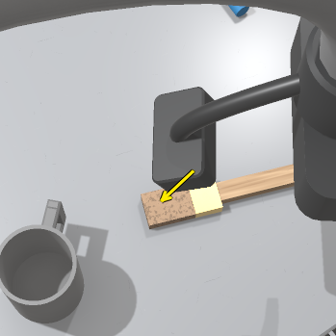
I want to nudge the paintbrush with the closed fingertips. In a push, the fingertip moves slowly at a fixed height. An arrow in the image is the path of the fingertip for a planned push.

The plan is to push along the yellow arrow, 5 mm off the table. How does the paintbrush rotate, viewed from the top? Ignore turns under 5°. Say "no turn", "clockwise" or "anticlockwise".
anticlockwise
